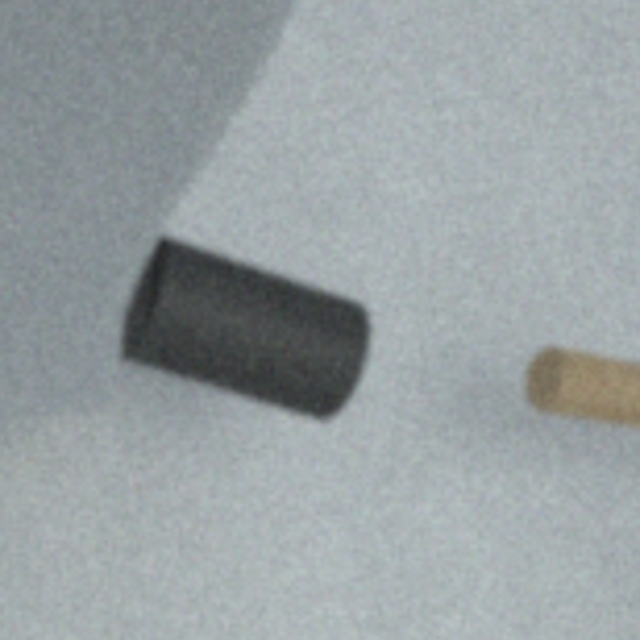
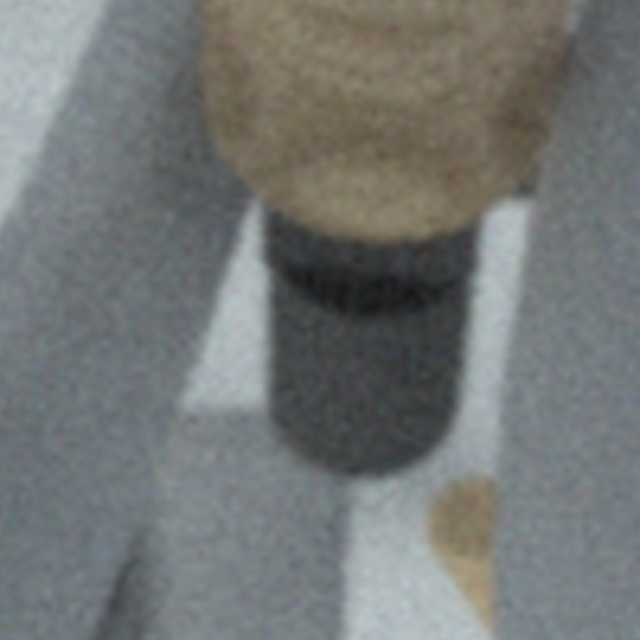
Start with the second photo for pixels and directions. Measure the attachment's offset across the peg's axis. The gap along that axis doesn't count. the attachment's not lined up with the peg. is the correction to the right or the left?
to the right

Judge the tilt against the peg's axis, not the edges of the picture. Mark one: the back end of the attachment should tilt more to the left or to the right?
left

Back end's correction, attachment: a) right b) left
b

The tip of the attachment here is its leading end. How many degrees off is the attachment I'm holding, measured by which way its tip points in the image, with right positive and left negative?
-12.7°

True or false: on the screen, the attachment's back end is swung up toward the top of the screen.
True

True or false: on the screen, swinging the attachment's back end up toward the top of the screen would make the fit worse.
True

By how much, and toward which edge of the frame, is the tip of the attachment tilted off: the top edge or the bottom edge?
7.9° toward the bottom edge
